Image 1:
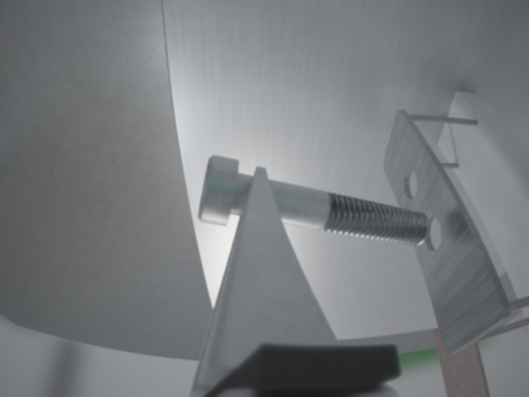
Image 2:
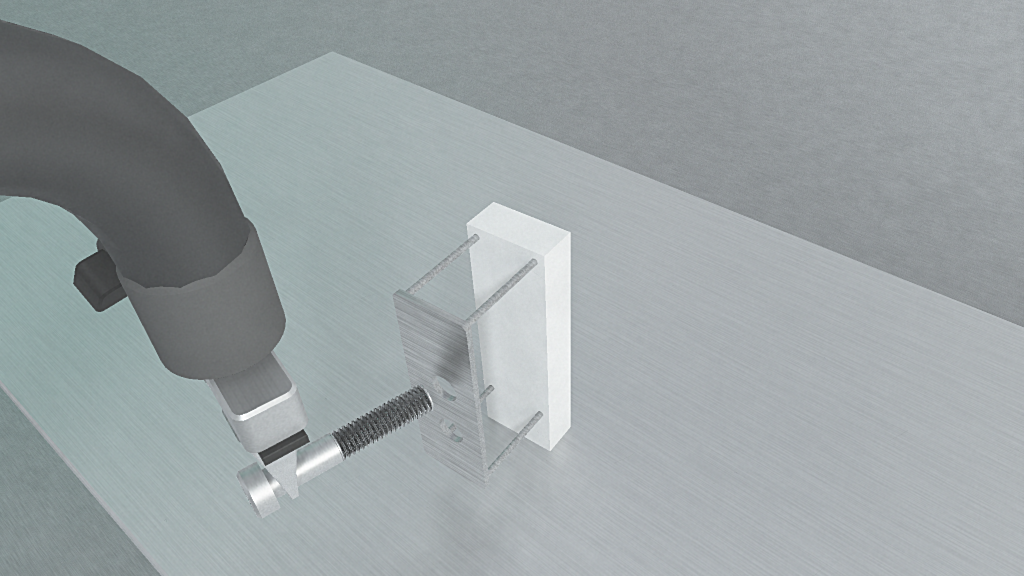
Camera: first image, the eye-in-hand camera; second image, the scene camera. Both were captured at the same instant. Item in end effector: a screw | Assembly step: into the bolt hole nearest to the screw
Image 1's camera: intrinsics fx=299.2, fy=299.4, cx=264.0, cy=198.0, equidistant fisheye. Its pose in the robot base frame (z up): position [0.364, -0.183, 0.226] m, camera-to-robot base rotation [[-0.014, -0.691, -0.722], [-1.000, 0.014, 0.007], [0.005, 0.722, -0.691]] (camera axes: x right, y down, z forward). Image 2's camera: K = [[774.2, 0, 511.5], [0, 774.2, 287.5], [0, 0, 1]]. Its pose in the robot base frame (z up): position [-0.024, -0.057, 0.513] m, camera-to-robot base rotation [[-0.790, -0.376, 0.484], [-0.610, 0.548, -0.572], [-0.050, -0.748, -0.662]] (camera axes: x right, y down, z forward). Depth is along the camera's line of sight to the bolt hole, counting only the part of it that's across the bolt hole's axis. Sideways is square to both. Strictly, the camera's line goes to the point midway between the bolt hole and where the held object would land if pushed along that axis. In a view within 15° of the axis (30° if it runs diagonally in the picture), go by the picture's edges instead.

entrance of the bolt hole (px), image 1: (432, 234)
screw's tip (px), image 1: (419, 229)
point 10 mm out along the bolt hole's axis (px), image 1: (418, 235)
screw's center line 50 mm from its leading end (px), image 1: (347, 215)
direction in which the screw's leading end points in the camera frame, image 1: [0.96, 0.19, 0.20]
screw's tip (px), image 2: (426, 396)
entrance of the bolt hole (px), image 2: (444, 388)
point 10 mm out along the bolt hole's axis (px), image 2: (434, 398)
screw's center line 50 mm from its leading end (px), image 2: (357, 435)
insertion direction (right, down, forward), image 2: [0.59, -0.56, 0.58]
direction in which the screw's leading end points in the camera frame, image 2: [0.81, -0.42, 0.41]
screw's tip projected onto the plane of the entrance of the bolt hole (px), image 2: (437, 385)
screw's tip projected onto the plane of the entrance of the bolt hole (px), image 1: (435, 227)

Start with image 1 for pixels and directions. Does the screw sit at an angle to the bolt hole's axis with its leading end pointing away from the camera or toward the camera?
away

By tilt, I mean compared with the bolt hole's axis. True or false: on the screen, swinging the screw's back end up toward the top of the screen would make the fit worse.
True

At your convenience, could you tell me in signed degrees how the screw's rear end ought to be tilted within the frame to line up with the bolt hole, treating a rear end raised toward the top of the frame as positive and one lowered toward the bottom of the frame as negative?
-10°

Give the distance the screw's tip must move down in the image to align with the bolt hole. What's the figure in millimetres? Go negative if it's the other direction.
+3.7

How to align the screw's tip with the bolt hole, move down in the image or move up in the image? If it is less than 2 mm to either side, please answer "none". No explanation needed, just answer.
down

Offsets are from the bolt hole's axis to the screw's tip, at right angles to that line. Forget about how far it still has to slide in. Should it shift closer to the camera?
No
